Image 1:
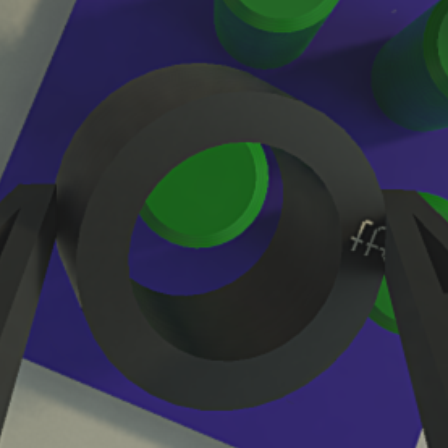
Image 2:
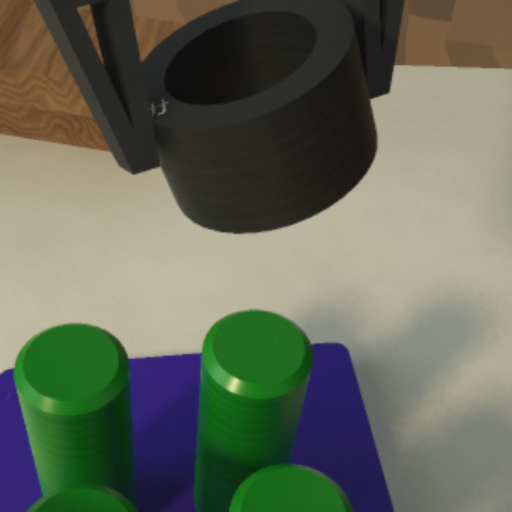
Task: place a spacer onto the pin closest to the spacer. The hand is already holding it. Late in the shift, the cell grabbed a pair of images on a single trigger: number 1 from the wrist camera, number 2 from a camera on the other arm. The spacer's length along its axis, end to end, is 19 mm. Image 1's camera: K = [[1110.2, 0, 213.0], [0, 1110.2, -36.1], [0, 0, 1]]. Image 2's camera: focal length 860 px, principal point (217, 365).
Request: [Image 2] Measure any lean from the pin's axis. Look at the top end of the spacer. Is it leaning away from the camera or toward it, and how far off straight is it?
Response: Away from the camera, 2 degrees
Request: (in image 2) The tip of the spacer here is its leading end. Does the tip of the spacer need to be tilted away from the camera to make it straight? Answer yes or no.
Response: yes
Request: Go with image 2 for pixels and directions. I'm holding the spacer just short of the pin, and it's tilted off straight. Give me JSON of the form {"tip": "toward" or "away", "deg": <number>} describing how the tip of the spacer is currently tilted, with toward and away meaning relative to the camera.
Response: {"tip": "toward", "deg": 2}
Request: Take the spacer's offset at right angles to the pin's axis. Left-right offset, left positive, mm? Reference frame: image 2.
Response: 1.9 mm
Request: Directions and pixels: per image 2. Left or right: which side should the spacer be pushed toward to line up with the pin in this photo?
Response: right
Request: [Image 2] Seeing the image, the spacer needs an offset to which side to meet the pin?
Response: The right
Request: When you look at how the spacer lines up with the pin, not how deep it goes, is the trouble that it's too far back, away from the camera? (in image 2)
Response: Yes
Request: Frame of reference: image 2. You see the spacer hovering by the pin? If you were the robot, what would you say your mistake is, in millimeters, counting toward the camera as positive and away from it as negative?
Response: -2.4 mm
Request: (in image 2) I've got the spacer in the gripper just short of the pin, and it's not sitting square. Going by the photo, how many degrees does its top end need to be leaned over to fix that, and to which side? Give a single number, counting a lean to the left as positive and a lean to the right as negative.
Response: -21°
